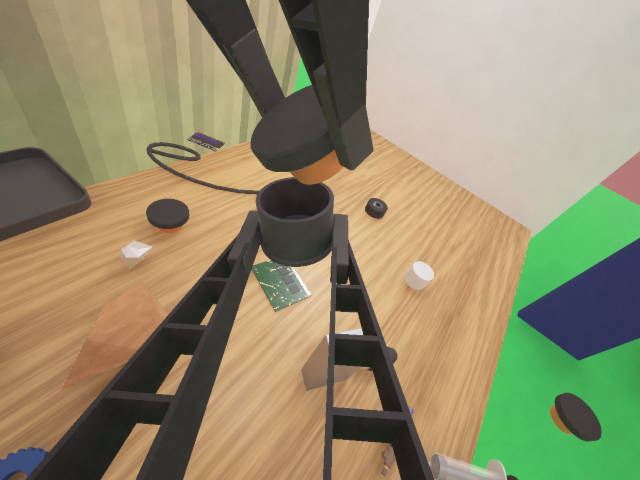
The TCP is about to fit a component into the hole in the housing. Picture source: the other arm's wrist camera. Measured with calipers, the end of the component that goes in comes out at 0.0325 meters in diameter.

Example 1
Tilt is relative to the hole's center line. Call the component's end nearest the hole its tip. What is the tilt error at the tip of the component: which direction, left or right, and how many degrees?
Right, 26°

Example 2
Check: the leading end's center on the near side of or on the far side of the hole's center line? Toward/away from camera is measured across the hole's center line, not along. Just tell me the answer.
far side

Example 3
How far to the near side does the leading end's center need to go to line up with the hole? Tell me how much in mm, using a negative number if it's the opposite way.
9.6

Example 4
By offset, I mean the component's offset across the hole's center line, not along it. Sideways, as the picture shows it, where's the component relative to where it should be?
Too far right

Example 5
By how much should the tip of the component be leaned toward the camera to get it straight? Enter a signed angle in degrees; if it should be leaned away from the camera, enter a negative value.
8°

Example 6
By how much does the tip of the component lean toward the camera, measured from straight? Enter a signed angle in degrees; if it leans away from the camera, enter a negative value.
-8°

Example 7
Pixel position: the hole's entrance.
(295, 197)

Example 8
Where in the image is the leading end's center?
(321, 161)

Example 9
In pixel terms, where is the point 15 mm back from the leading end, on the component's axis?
(306, 135)

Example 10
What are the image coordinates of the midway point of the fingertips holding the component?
(313, 135)

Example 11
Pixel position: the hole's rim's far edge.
(295, 178)

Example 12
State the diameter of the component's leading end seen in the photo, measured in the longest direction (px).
61

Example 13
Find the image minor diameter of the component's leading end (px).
34

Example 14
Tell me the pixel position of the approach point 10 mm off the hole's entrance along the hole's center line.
(293, 178)

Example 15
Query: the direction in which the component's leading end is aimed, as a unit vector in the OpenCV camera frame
[0.42, 0.54, 0.72]

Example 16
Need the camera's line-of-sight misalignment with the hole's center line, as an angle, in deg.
55

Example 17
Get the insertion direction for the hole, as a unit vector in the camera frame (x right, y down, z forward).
[0.00, 0.72, 0.69]

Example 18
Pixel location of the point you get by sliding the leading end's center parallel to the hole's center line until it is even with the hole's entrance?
(321, 185)
